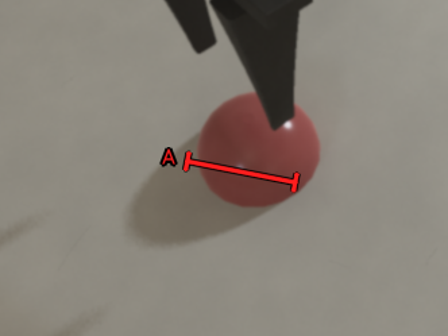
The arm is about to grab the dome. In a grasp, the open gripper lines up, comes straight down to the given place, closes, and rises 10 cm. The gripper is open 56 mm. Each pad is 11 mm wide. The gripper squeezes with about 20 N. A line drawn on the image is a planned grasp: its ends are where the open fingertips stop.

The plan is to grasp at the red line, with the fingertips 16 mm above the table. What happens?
It slips out of the fingers as they lift.
